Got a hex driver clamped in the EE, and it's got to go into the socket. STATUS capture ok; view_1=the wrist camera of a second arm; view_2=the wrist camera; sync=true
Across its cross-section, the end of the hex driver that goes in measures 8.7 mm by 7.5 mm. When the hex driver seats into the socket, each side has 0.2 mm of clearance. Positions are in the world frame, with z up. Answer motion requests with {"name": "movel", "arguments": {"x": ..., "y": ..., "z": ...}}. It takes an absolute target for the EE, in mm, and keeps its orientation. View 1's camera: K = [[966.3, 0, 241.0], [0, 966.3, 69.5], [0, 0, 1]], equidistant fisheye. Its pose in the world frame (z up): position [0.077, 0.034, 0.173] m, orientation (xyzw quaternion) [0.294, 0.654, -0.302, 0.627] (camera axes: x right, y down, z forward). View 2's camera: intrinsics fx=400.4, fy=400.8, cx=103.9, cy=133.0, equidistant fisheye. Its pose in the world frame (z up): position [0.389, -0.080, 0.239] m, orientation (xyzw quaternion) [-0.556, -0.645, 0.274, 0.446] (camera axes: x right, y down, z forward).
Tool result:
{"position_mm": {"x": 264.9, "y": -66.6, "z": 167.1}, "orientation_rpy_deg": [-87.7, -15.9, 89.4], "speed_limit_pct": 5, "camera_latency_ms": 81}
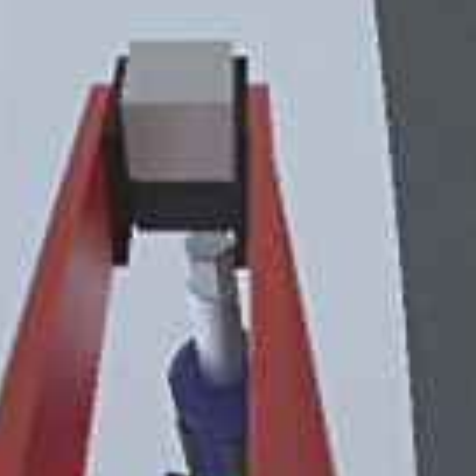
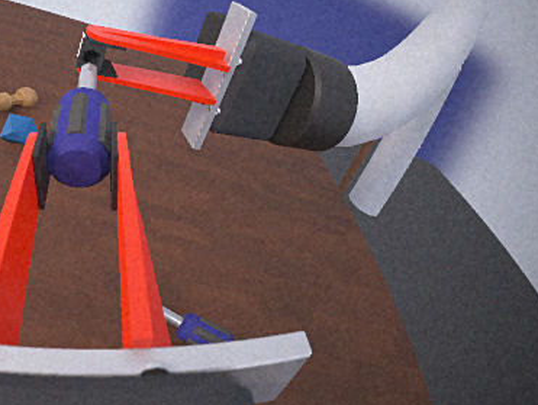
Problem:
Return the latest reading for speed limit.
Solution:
5%
